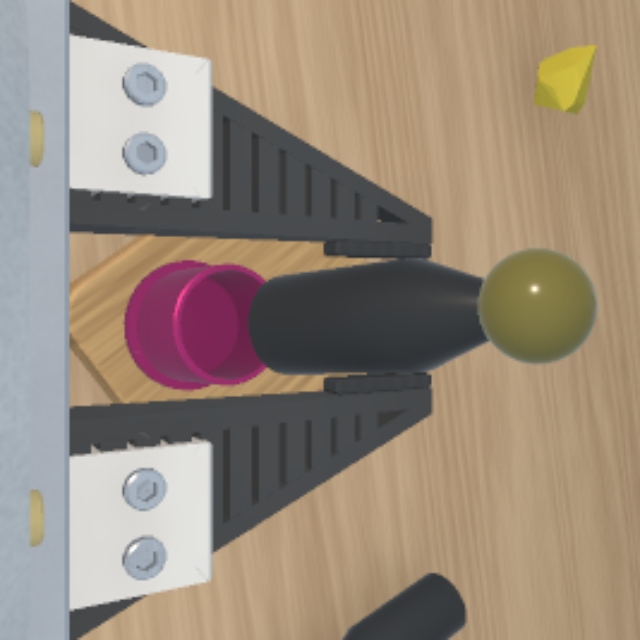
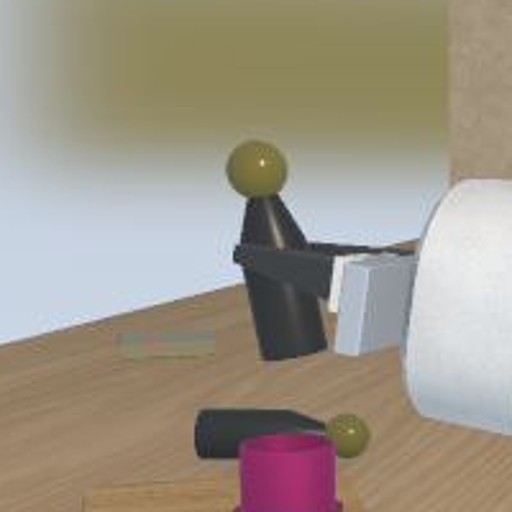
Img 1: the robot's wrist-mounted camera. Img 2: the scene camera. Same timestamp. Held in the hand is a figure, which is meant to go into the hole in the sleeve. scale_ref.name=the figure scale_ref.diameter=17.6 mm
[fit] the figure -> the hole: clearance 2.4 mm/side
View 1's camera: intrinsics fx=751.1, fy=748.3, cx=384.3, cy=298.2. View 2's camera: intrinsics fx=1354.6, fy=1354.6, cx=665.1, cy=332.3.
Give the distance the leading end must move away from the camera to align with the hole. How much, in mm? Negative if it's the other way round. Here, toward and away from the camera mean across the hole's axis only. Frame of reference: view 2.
1.3

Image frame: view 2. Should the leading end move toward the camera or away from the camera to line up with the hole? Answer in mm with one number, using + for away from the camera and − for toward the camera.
1.3

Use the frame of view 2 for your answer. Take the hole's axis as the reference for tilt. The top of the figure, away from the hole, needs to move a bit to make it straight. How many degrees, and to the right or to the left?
9.9° to the right

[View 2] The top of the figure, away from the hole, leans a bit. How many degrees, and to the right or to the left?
9.9° to the left

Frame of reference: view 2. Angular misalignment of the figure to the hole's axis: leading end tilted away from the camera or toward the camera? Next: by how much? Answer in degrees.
2.9° toward

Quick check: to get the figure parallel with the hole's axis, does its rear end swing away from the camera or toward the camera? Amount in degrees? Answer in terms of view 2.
2.9° toward

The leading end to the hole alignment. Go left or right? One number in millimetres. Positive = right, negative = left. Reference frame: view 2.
-2.6

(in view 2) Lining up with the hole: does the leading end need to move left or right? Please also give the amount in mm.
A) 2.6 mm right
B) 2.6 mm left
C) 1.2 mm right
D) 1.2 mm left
B

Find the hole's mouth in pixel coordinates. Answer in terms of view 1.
(231, 324)

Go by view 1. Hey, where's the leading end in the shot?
(285, 324)

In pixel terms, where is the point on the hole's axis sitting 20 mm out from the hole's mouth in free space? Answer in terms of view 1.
(285, 323)

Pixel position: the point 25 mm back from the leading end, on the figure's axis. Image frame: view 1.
(395, 316)

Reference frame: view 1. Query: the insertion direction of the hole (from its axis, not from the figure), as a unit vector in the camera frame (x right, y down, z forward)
[-0.65, 0.03, 0.76]

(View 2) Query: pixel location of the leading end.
(295, 354)

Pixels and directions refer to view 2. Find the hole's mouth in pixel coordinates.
(287, 443)

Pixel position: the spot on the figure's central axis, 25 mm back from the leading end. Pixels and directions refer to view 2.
(276, 262)

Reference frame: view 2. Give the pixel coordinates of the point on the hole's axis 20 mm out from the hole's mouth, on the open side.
(285, 370)

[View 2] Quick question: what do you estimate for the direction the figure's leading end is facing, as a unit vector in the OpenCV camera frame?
[0.16, 0.98, 0.14]

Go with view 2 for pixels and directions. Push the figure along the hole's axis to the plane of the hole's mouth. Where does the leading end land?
(297, 443)

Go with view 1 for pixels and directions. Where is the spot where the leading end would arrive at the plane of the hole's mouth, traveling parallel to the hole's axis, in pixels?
(218, 325)

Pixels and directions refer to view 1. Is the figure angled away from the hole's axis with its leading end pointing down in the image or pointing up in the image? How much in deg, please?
2.5° down

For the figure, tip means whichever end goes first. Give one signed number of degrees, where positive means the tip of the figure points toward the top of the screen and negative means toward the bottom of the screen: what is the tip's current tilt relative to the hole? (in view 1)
-2.5

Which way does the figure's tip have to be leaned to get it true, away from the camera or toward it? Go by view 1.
Away
